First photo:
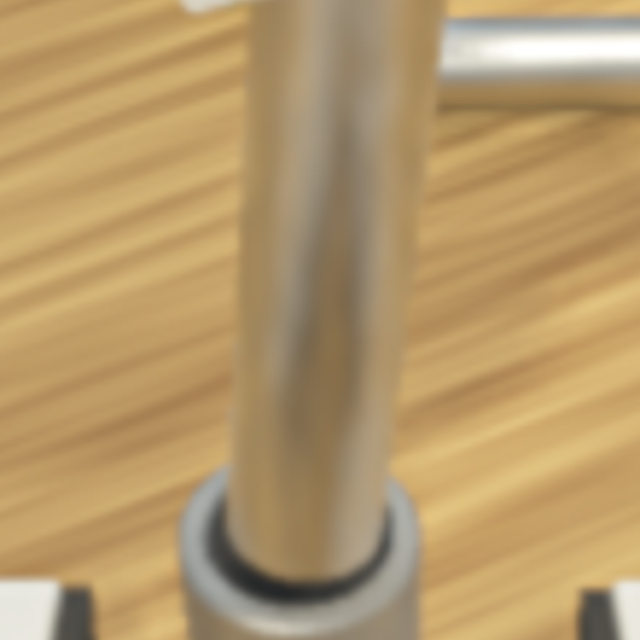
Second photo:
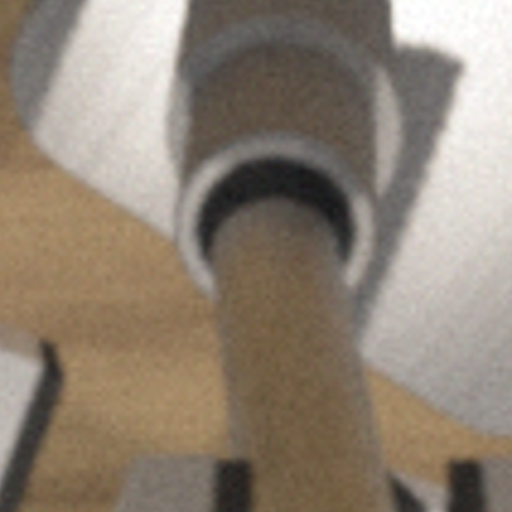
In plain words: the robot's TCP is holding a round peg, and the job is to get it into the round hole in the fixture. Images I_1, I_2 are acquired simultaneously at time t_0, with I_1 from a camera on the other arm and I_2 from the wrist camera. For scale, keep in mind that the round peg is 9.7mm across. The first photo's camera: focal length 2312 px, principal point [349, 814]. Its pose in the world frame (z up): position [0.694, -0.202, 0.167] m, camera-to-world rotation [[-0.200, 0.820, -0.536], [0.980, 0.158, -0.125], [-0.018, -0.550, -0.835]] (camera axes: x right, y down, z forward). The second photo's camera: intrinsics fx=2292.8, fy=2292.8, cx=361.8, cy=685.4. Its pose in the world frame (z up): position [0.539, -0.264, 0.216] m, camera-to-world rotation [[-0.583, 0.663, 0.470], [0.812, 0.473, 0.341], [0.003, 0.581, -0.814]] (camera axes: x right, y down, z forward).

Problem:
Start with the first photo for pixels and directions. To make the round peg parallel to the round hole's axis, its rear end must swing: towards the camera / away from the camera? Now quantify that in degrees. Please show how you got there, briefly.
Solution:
If it were straight, the round peg would be seen about 41° from end-on
It's seen about 43° from end-on
Its rear end leans 43 - 41 = 2° away from the camera, so its tip points towards the camera
Answer: 2° towards
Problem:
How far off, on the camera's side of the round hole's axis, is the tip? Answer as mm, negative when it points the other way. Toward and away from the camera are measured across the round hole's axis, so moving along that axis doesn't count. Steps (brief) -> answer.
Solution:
The first photo: tip at [304, 521], round hole at [298, 532]
The second photo: tip at [274, 259], round hole at [275, 232]
Let g be the gap along the axis, d the offset away from the first photo's camera, and s the offset to the right in the first photo
s ≈ 0.4 mm
In the first photo it looks 0.7 mm out along the axis: 0.65 g + 0.76 d = 0.7
In the second photo it looks 2.0 mm out along the axis: 0.41 g - 0.87 d + 0.26 s = 2.0
Solving: g = 2.3 mm, d = -1.1 mm
Answer: +1.1
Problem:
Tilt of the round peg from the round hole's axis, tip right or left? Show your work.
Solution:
Tip at [304, 521]
30 mm back along its center line: [338, 122]
If it were straight, that would be at [285, 135]
The difference has a component of 54.1 px right
At about 19.54 px/mm, that's 54.1 / 19.54 = 2.8 mm
Its rear end leans asin(2.8 / 30) = 5° that way, so its tip points left
Answer: Left
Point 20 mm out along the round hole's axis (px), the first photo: [286, 298]
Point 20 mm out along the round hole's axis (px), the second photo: [267, 355]
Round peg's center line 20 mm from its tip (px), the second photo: [295, 386]
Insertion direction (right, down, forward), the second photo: [0.00, -0.58, 0.81]
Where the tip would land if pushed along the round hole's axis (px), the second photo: [275, 246]
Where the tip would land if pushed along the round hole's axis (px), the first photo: [306, 544]
